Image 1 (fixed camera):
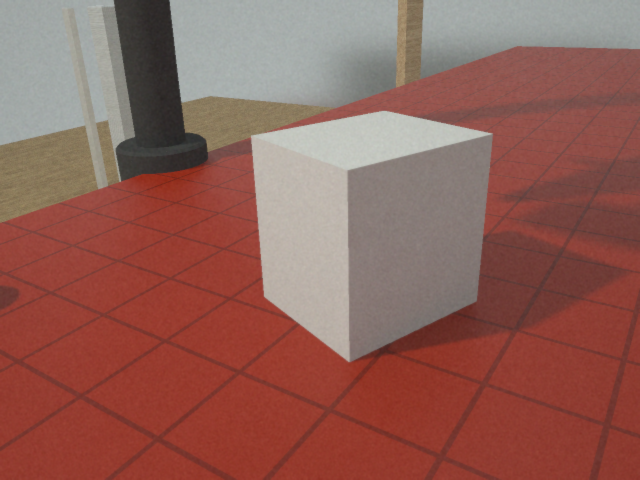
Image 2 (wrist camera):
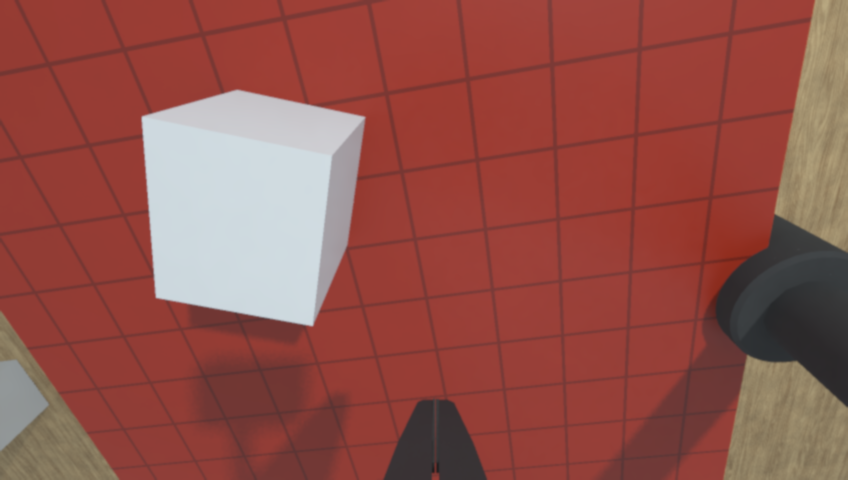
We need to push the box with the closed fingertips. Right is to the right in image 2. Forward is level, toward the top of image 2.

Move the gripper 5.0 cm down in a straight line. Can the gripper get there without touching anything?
Yes.
